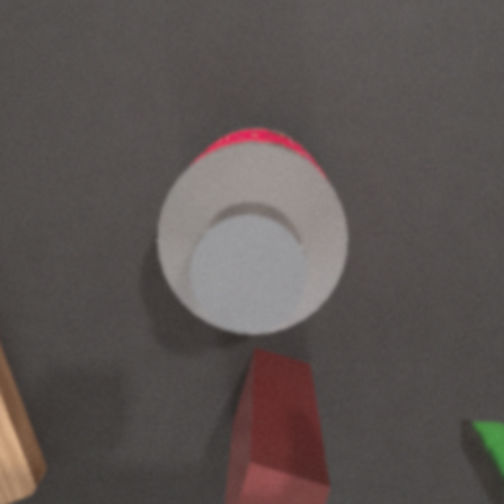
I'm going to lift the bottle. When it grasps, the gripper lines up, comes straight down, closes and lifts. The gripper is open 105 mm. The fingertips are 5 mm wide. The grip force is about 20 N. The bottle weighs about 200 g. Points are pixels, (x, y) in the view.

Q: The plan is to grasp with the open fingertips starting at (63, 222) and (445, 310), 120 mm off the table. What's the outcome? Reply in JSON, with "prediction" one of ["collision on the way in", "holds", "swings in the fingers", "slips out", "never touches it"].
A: {"prediction": "holds"}
